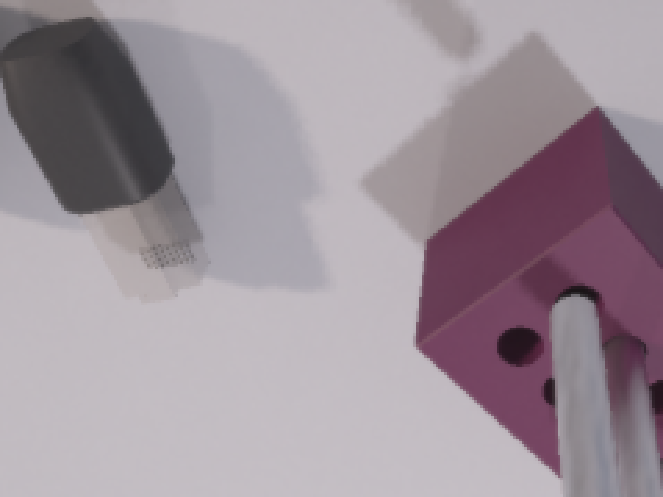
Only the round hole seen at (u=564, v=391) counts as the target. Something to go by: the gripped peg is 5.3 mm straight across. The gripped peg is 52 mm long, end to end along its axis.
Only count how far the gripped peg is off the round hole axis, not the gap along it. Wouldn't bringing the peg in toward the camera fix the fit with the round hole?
No

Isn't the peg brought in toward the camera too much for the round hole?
Yes

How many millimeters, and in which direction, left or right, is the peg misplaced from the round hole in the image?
1.6 mm, right

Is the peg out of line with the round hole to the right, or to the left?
right

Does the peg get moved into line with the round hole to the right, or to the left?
left
